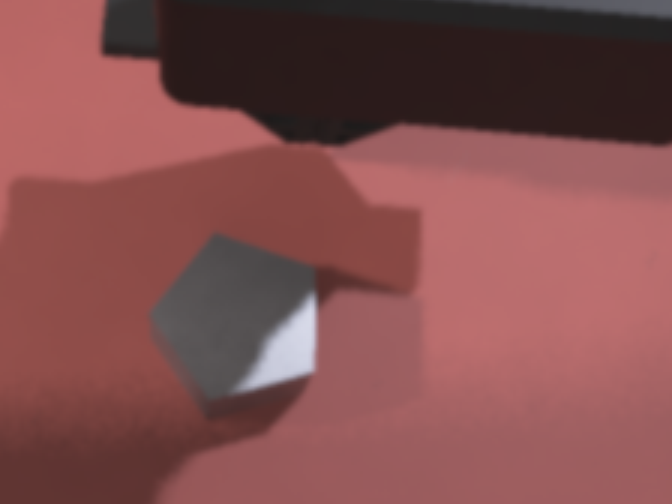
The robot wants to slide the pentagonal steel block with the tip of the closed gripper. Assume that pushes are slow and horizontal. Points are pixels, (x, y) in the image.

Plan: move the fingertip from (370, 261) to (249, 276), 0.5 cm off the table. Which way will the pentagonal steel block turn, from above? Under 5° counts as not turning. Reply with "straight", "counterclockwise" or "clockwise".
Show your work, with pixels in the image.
In the image, it goes mostly left.
The center of mass is at (237, 329). Projected to the push's height, it's at (236, 337).
The push's line passes above the center of mass.
Pushing left, above the center of mass, turns it counterclockwise.
Answer: counterclockwise
